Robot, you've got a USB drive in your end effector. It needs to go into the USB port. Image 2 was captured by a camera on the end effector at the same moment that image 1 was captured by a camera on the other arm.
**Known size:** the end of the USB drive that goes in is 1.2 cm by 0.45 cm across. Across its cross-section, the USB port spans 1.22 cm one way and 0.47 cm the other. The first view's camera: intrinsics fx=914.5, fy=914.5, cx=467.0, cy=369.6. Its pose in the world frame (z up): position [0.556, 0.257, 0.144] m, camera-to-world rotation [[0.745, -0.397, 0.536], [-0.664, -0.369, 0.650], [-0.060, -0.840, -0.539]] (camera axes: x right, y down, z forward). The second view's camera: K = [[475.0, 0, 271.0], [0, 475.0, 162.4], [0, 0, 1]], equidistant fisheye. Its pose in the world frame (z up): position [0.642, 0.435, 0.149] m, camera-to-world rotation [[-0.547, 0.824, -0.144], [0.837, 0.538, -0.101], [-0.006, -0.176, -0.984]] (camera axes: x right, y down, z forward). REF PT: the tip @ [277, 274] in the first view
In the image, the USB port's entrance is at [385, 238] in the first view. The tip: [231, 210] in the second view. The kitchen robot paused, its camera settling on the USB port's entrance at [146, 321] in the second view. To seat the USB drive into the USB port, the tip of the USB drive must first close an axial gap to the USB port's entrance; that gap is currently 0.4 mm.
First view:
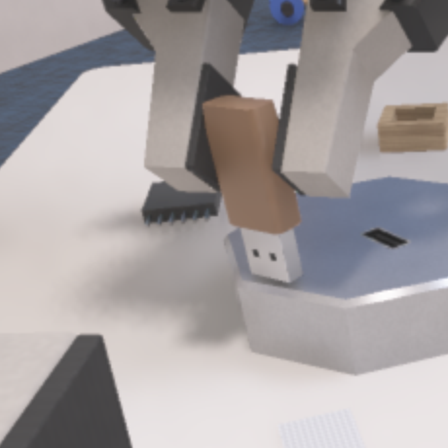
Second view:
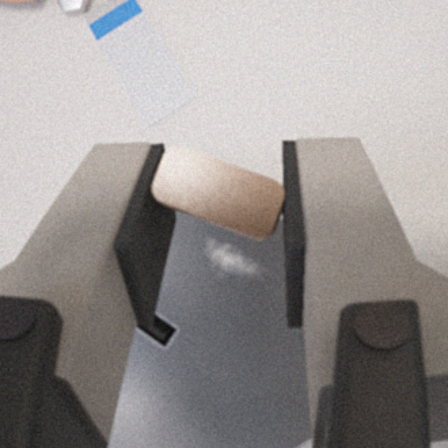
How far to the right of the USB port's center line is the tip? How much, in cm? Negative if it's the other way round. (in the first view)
-2.54
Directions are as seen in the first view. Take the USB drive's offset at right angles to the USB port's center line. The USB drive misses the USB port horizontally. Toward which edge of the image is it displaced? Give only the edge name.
left
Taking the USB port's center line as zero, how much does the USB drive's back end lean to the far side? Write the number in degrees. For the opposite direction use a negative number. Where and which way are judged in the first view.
2
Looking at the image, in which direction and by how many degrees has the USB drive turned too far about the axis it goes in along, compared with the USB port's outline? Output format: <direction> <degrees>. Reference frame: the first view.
counterclockwise 14
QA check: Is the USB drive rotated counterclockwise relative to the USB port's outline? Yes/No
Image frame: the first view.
Yes
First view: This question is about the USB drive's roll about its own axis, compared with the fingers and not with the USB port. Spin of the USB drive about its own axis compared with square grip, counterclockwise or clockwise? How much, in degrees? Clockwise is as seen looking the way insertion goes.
clockwise, 21°
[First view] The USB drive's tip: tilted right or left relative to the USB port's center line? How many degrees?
right, 2°
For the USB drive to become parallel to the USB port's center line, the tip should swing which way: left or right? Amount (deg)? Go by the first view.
left, 2°
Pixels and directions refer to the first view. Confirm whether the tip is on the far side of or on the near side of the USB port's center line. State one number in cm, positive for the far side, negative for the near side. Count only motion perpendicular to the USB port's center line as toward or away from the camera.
-1.28
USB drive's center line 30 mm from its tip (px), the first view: [246, 141]
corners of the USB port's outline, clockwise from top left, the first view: [361, 234], [377, 228], [409, 242], [393, 248]
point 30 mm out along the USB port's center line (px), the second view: [91, 351]
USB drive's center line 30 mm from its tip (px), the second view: [221, 196]
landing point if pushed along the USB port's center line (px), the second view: [231, 211]
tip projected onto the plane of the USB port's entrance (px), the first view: [277, 276]
